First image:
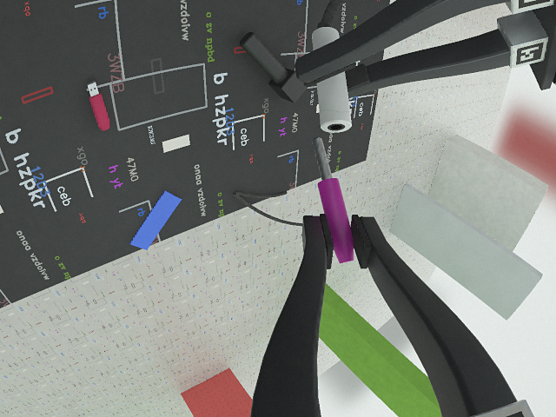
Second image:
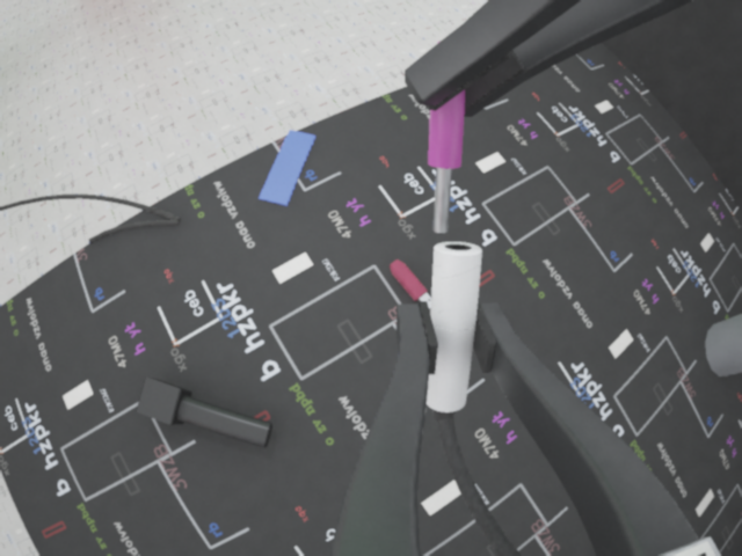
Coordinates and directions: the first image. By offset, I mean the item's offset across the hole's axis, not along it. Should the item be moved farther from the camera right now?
No
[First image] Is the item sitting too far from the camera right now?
Yes
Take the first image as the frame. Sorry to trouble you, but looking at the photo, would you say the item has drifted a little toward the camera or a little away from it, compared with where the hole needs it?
away
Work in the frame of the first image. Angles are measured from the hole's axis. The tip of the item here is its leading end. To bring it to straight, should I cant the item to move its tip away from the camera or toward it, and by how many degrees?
Tip toward the camera, 5°
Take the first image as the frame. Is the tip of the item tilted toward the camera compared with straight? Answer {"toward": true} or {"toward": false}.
{"toward": false}
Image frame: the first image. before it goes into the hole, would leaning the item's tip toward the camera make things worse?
no
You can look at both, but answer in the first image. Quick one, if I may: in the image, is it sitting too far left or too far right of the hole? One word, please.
left
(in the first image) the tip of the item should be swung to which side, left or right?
right
